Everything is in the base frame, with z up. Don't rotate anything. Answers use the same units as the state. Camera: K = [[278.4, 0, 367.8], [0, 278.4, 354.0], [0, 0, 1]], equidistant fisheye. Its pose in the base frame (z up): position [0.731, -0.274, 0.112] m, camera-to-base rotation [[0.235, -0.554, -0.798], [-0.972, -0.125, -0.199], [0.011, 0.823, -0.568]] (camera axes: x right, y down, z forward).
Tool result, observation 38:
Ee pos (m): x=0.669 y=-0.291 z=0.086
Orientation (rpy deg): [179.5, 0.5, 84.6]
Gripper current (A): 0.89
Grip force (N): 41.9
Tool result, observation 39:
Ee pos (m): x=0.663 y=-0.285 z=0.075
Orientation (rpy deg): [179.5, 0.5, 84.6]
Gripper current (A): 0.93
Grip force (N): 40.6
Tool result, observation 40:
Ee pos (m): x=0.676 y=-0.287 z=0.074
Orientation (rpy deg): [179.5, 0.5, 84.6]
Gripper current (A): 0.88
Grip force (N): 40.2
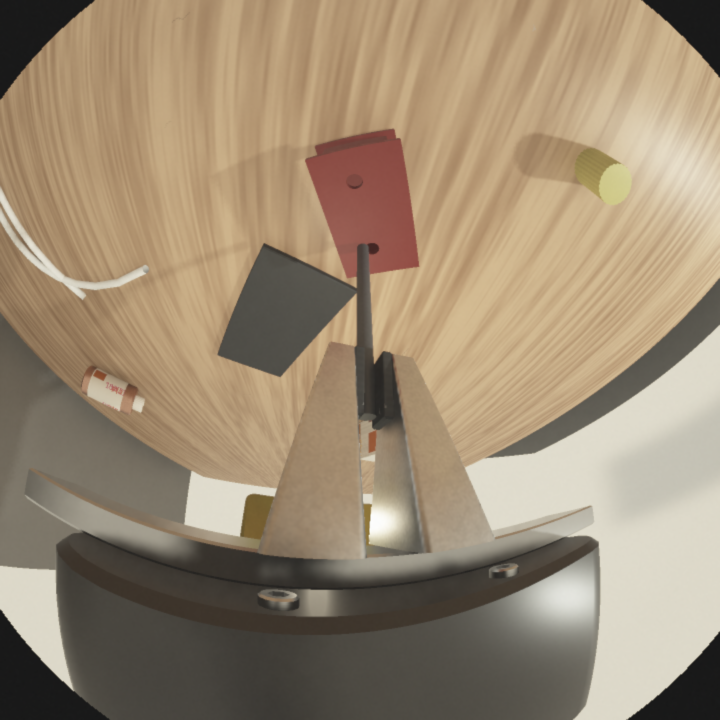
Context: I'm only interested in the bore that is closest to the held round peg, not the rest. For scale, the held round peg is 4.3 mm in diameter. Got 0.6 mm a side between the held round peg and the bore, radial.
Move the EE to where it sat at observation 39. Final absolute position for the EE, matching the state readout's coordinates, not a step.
x=0.663 y=-0.285 z=0.075
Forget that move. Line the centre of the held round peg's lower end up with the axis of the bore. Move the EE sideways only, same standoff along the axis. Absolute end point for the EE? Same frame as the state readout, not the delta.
x=0.676 y=-0.291 z=0.074
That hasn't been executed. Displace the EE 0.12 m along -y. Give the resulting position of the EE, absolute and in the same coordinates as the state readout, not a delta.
x=0.676 y=-0.407 z=0.074
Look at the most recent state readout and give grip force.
40.2 N
